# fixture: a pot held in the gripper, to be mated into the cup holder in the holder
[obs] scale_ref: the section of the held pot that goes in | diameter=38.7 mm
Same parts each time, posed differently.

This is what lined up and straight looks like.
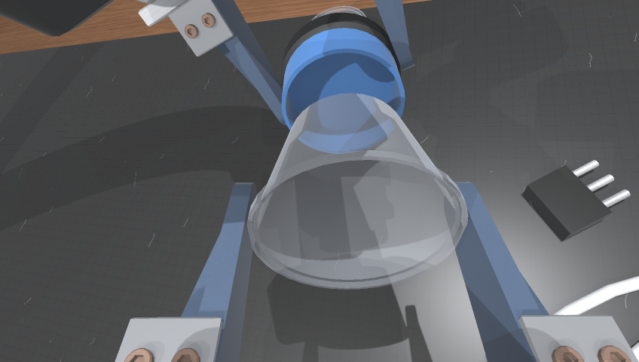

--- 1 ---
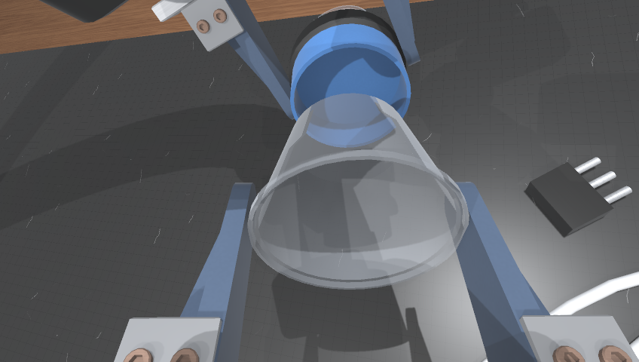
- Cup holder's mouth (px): (350, 101)

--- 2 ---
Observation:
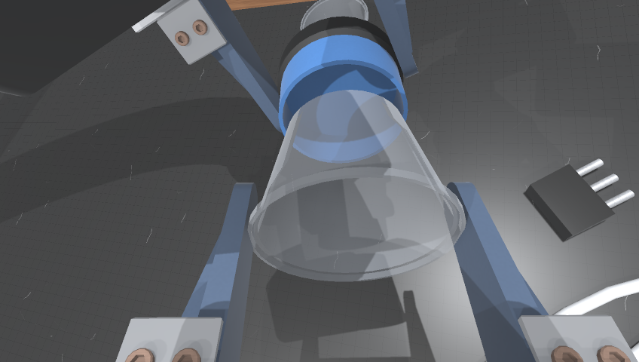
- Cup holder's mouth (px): (342, 118)

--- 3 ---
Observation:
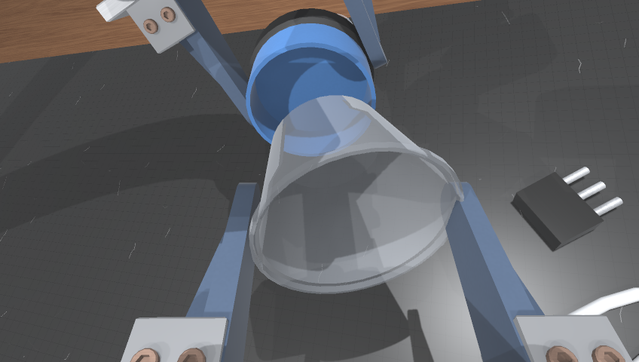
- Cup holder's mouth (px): (311, 106)
